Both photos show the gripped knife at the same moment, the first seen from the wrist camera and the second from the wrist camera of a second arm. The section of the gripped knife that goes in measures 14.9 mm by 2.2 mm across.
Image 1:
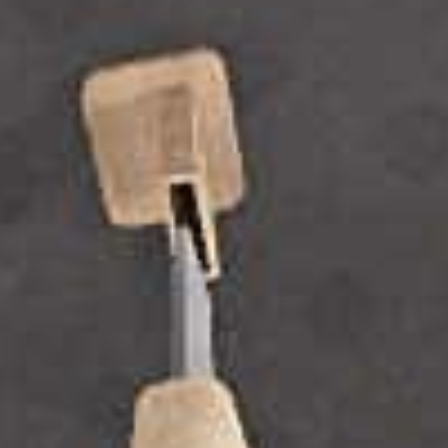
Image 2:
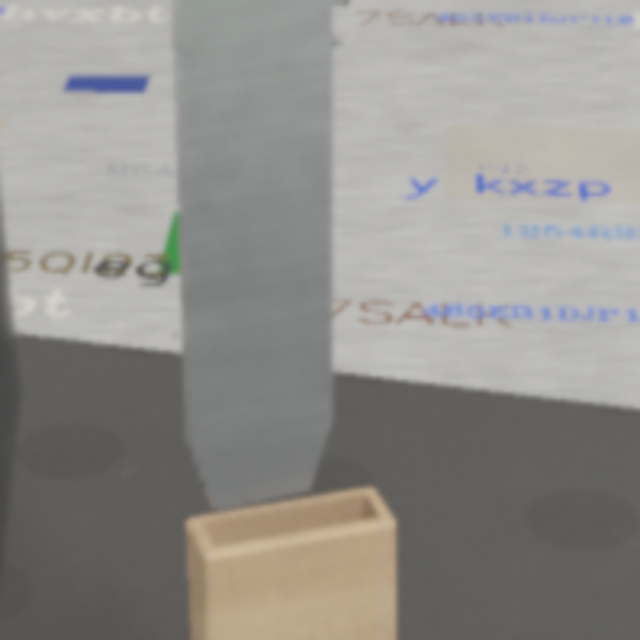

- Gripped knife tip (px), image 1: [192, 252]
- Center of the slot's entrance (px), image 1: [189, 229]
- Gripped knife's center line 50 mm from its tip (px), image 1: [192, 362]
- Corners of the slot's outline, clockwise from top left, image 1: [166, 185], [193, 180], [211, 272], [185, 277]
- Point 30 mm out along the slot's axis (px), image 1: [193, 289]
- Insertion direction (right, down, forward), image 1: [-0.03, -0.55, 0.83]
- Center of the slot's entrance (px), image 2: [291, 519]
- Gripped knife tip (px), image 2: [260, 497]
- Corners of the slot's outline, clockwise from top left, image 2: [201, 521], [366, 493], [381, 517], [214, 547]
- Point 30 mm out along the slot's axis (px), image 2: [288, 255]
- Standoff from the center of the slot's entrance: 3.2 mm
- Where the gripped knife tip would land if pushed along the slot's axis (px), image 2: [261, 524]
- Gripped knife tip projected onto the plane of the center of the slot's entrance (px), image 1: [192, 246]

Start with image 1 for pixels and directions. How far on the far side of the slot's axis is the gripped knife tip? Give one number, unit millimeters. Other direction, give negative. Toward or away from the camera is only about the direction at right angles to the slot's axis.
3.2

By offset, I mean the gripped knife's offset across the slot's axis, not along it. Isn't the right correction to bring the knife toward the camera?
Yes

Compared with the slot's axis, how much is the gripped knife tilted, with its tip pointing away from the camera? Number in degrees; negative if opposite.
0

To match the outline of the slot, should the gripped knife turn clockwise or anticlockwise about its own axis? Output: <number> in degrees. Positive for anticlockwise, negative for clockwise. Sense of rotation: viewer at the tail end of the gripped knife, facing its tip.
-5

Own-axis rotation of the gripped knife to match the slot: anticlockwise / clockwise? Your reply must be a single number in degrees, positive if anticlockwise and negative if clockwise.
-5
